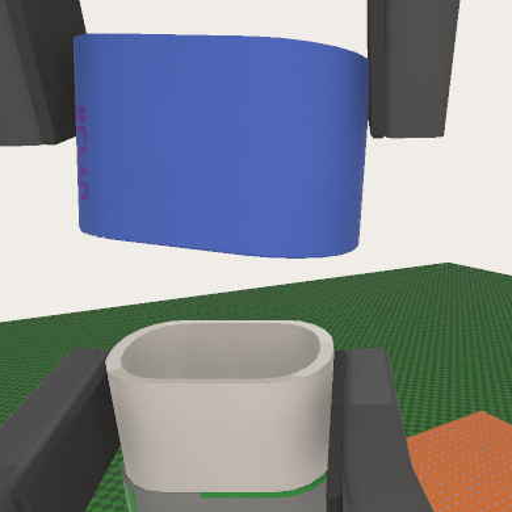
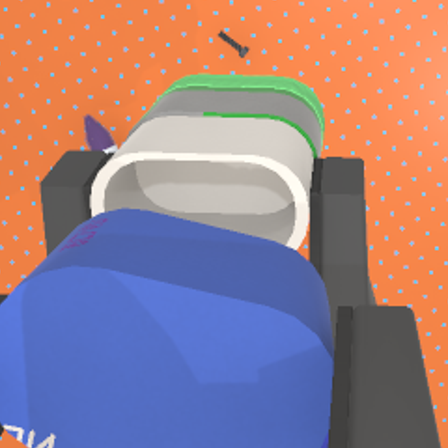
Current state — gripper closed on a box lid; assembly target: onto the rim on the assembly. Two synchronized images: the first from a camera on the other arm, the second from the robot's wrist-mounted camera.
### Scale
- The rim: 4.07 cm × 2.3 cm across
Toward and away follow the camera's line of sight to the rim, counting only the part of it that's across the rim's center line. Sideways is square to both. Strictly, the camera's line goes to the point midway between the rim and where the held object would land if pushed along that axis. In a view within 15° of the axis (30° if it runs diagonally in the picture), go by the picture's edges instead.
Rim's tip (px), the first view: (223, 348)
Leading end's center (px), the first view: (221, 235)
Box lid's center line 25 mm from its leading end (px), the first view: (225, 71)
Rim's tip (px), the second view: (200, 211)
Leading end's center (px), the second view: (192, 301)
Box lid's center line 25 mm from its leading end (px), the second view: (166, 375)
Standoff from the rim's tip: 23 mm
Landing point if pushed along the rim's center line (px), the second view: (217, 237)
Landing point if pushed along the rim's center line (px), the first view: (233, 363)
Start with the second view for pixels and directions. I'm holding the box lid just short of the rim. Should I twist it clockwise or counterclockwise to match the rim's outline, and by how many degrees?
Counterclockwise, 14 degrees.
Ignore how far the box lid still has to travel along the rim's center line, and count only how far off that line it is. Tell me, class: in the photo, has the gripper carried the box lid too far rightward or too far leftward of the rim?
It has carried it too far rightward.
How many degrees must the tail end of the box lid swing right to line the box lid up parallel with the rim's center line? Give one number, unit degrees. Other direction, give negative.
0
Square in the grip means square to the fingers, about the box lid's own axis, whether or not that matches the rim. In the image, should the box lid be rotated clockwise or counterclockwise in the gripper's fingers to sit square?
counterclockwise
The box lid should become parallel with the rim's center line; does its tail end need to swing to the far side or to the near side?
Far side
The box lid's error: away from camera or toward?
Away from the camera.
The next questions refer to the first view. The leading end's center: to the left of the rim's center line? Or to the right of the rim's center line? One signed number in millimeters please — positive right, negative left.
2
